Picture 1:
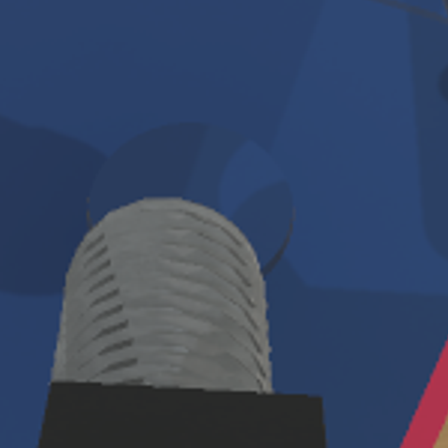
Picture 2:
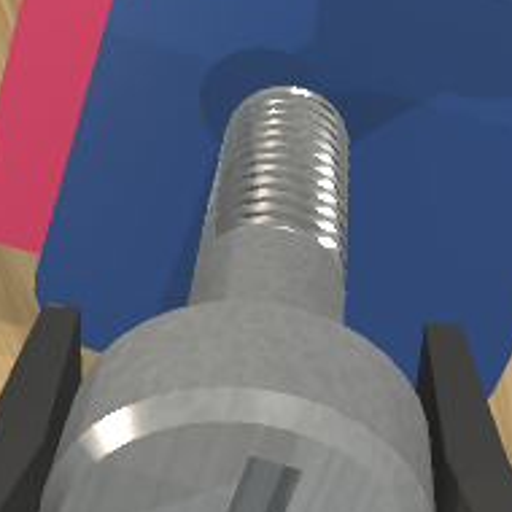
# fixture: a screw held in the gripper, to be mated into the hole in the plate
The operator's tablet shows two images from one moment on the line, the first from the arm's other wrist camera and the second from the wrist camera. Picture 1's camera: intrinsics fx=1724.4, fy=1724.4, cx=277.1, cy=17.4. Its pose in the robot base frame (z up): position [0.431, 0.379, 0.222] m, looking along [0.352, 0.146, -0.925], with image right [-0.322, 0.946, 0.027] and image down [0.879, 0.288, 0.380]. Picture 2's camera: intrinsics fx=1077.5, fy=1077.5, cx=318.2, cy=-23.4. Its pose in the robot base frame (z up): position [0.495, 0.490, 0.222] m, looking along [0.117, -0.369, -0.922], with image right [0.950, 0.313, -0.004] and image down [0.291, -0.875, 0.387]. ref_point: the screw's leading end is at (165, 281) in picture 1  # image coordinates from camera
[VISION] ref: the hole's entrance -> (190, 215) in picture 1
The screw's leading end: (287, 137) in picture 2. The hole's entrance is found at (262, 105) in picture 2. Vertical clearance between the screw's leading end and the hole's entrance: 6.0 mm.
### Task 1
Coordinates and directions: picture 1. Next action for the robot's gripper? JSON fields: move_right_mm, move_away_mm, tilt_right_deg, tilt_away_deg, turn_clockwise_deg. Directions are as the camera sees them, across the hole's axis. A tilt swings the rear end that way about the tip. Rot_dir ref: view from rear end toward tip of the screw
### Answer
{"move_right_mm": 2.2, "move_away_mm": -4.4, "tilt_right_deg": -1, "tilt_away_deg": 2, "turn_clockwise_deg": 0}
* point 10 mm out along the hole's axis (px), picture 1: (188, 265)
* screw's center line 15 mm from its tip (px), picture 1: (162, 362)
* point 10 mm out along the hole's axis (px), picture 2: (259, 137)
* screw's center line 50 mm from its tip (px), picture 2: (260, 353)
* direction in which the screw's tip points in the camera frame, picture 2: [0.04, -0.37, 0.93]
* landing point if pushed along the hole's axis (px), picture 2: (288, 118)
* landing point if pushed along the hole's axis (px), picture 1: (167, 251)
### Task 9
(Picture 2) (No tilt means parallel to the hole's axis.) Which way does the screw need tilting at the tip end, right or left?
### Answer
Left
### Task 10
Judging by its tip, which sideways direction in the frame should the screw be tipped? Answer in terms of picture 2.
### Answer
Left
